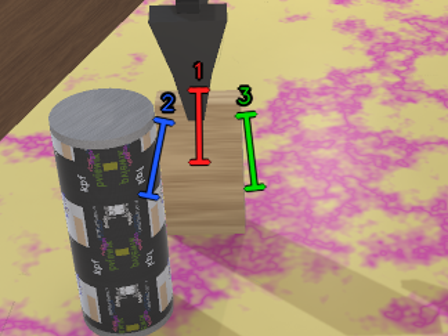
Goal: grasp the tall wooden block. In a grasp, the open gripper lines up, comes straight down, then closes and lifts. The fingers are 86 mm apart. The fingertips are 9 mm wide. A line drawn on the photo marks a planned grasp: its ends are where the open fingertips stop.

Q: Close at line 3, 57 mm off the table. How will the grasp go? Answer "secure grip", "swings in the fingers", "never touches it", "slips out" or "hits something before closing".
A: secure grip
